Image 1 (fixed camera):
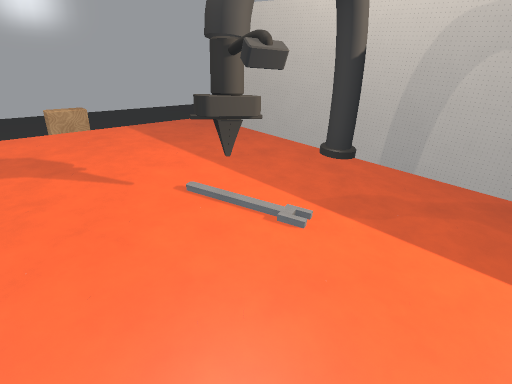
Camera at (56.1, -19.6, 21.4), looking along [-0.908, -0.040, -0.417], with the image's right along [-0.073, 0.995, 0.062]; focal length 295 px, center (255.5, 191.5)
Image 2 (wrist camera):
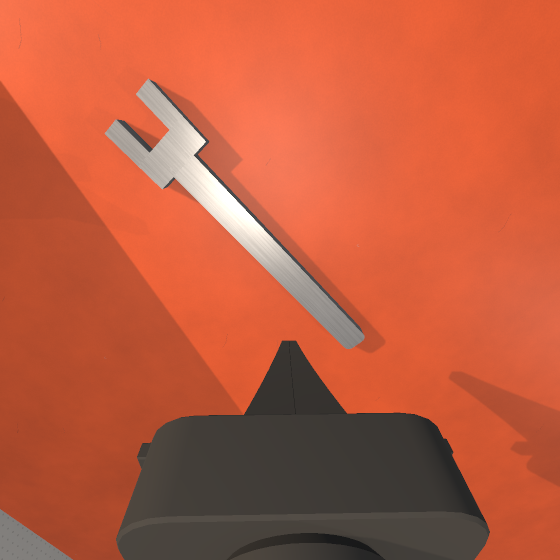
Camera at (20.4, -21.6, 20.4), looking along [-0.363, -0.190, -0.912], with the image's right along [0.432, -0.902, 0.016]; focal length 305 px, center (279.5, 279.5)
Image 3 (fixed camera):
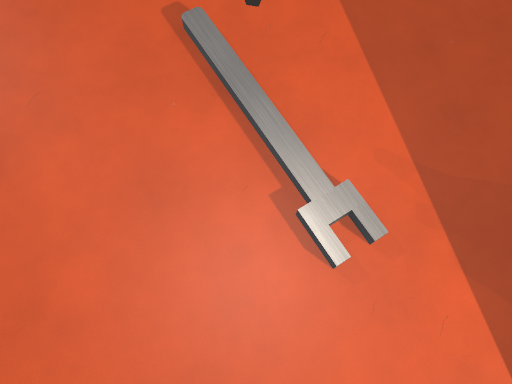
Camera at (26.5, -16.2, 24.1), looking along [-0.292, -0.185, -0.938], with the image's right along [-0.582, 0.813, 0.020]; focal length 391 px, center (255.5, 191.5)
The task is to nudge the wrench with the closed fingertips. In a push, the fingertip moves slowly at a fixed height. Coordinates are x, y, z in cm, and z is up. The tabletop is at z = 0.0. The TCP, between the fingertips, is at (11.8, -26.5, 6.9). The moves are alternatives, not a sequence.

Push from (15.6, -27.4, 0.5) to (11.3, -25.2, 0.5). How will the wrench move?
It slides, and turns clockwise by about 20° (seen from above).

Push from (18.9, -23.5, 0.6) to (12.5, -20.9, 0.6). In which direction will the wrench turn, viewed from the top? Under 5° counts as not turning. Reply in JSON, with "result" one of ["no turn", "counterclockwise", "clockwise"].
{"result": "counterclockwise"}

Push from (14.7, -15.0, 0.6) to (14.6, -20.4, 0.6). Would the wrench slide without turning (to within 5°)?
Yes.

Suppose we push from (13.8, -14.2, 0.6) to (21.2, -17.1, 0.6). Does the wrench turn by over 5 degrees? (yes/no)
yes

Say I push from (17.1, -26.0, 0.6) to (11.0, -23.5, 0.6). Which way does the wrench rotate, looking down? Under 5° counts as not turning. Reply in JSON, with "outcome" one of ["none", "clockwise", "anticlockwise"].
{"outcome": "clockwise"}
